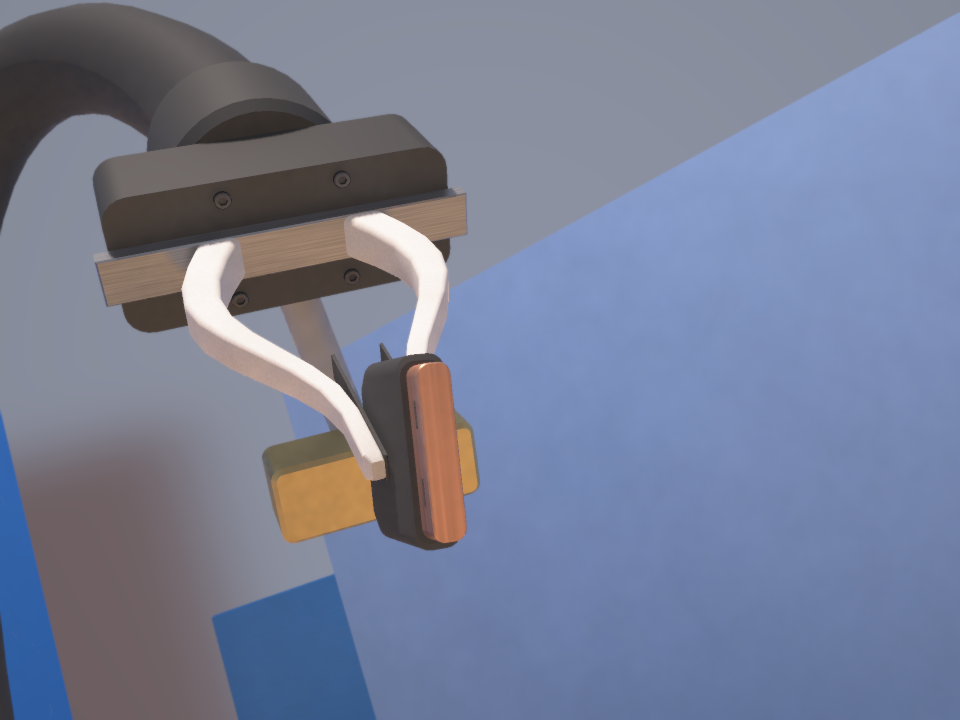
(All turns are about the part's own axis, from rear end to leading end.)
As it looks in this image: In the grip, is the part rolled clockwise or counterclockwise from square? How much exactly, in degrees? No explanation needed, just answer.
clockwise, 8 degrees

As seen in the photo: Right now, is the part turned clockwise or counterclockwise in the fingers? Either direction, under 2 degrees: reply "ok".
clockwise

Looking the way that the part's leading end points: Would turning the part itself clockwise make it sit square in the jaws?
yes
